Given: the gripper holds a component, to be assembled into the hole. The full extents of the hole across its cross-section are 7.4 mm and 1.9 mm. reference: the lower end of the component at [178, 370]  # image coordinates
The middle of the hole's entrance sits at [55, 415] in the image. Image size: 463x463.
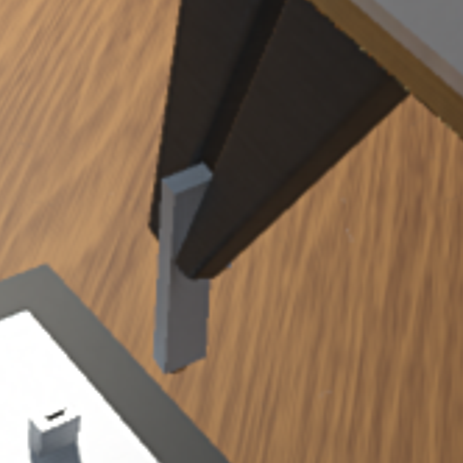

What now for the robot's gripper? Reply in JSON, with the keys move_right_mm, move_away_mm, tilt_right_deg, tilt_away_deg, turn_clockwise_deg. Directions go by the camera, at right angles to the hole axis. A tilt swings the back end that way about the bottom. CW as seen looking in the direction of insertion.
{"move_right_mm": -27.6, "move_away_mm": -17.7, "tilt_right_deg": 8, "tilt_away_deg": 6, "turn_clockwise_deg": -8}
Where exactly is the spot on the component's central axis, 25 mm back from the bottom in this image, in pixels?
[182, 299]
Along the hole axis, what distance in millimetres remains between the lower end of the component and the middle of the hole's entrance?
3.9 mm
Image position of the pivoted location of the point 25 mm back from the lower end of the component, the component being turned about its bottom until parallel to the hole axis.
[198, 292]
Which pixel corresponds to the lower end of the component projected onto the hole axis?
[56, 404]
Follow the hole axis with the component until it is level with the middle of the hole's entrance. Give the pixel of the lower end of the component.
[175, 381]
